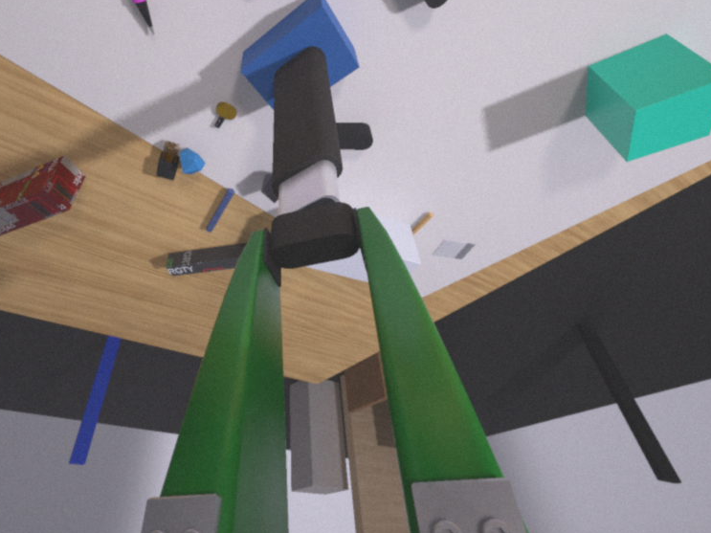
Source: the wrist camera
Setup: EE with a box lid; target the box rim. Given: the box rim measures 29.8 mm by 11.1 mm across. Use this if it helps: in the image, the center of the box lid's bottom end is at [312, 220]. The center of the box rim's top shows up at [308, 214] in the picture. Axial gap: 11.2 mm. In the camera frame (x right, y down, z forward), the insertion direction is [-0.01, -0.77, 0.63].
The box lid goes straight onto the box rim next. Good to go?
Not yet. Roll the box lid 19 degrees anticlockwise, as seen from its back end. Shift the box lid 0.1 cm to the left and 0.8 cm away from the viewer. Then slide it straight on.
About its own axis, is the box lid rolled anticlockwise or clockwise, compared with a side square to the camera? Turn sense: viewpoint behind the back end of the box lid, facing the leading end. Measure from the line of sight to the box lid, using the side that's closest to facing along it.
Anticlockwise
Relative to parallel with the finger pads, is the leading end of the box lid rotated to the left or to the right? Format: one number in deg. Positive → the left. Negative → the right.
0
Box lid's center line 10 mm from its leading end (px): [313, 239]
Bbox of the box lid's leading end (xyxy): [271, 201, 354, 237]
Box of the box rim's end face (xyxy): [278, 194, 340, 232]
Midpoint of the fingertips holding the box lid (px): [314, 232]
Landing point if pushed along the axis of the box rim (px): [310, 200]
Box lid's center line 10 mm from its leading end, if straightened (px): [313, 239]
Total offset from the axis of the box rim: 0.8 cm
